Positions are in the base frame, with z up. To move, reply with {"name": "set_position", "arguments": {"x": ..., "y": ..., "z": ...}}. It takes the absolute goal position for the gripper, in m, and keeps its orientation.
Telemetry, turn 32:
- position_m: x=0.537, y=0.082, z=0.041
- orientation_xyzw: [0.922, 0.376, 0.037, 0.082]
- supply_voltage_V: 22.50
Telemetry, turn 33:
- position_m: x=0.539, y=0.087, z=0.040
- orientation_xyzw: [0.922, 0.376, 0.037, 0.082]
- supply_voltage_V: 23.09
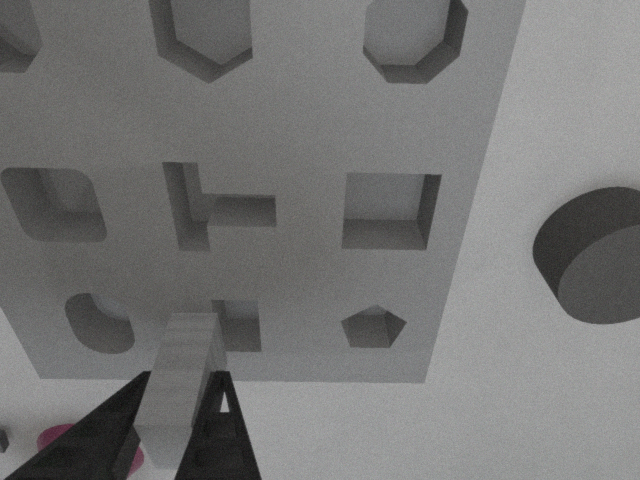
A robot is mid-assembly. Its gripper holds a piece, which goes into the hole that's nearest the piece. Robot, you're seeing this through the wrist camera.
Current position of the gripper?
x=0.539, y=0.087, z=0.040

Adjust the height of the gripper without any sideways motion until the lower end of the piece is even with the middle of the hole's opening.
{"name": "set_position", "arguments": {"x": 0.539, "y": 0.087, "z": 0.037}}

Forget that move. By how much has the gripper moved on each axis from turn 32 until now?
x=0.002, y=0.005, z=-0.001
